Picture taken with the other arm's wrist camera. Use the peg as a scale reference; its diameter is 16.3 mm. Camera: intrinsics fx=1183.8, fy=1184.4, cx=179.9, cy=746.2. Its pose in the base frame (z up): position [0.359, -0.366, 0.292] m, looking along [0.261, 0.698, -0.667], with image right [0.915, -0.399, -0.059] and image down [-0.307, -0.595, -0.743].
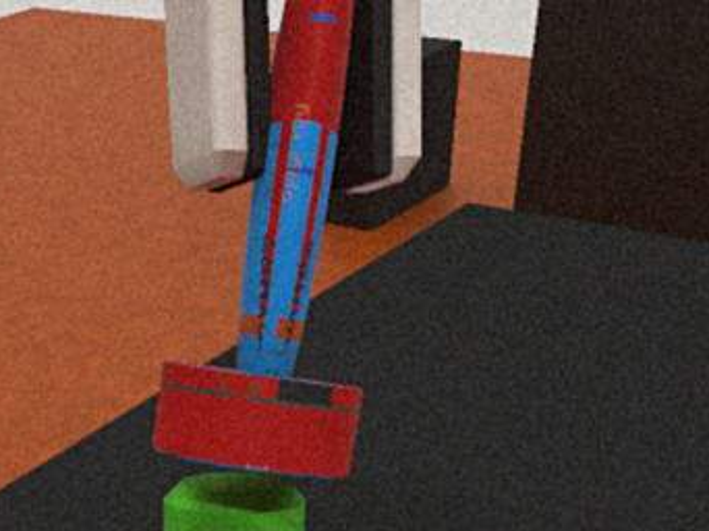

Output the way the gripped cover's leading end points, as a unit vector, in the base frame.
[-0.33, -0.28, -0.90]

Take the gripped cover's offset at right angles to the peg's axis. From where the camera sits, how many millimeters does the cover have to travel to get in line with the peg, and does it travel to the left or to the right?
1.7 mm, to the left

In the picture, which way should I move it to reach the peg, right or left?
left

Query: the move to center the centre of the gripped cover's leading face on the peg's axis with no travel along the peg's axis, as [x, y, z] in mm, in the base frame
[-0.3, 3.4, -1.0]

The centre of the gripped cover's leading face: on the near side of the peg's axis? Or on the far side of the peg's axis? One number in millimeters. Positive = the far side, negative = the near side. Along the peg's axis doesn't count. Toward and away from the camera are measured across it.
-3.1

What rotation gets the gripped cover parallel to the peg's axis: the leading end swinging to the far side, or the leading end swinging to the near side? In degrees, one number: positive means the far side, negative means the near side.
5

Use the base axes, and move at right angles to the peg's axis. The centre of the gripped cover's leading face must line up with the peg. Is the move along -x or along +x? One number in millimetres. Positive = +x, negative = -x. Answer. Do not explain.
-0.3

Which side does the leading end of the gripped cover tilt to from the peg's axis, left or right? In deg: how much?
8 degrees left

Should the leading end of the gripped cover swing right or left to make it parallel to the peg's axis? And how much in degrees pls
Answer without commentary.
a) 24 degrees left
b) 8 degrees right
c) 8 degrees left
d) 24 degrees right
b

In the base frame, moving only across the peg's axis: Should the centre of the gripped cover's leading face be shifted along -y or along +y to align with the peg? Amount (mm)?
3.4 mm +y
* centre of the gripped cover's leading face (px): [250, 462]
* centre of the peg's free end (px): [234, 481]
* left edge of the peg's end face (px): [180, 481]
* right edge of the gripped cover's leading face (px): [347, 475]
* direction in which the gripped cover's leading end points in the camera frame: [-0.13, 0.94, 0.32]
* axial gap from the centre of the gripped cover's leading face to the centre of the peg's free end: 2.8 mm
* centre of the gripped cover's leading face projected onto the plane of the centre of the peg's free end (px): [249, 487]
